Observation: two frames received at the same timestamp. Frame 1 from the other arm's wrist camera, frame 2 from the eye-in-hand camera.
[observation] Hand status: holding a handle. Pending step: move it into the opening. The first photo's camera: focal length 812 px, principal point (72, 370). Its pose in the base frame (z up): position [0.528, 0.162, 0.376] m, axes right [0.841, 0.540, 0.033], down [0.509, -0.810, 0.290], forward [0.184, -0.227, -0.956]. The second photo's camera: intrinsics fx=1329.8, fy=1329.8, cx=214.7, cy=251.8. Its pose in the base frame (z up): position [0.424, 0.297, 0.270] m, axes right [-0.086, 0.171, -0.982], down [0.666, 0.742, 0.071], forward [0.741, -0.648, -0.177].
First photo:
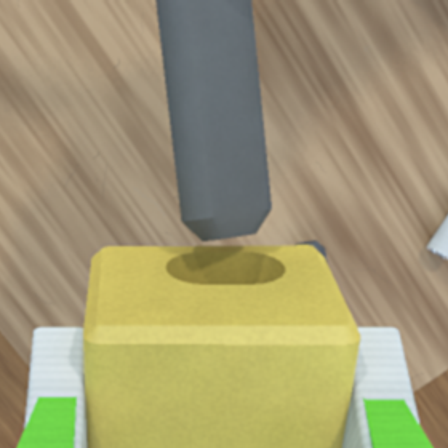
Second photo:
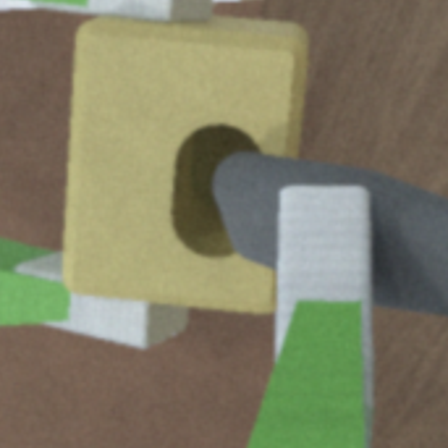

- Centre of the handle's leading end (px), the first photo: (229, 237)
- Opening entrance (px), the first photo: (225, 267)
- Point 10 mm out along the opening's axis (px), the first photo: (228, 214)
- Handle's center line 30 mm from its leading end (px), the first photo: (210, 64)
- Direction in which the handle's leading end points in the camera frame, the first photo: [0.14, 0.98, 0.16]
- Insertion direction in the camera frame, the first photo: [0.04, 0.85, 0.53]
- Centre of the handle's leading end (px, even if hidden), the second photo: (243, 204)
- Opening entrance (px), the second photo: (217, 191)
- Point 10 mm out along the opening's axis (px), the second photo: (212, 204)
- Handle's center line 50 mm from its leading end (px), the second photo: (388, 242)
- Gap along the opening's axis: 3.9 mm
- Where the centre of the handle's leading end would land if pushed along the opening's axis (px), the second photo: (244, 200)
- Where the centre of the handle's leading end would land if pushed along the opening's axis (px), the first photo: (227, 257)

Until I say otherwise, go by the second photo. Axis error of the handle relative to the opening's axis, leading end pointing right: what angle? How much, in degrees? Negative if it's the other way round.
-22

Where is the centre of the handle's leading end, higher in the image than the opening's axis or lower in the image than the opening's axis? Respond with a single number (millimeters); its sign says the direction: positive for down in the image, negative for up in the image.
1.2

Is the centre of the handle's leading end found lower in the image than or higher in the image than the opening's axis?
Lower

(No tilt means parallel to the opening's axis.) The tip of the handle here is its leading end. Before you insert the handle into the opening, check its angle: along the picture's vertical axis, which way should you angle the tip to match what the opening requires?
Up

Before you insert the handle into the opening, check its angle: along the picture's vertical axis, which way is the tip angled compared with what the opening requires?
Down

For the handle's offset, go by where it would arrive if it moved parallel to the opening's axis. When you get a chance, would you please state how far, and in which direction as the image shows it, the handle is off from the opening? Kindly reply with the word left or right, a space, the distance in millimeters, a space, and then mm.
right 4.2 mm

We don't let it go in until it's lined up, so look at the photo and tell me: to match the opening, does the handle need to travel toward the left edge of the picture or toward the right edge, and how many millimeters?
Toward the left edge, 4.2 mm

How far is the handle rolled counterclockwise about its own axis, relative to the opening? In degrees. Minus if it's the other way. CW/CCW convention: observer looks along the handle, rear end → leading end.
24

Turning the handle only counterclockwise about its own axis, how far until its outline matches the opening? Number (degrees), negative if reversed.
-24

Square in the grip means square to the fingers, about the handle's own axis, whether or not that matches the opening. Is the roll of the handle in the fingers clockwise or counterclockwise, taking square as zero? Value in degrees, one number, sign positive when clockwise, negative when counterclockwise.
-20

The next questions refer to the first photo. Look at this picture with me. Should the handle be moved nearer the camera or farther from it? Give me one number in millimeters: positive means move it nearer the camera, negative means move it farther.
+4.4 mm

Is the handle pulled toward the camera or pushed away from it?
pushed
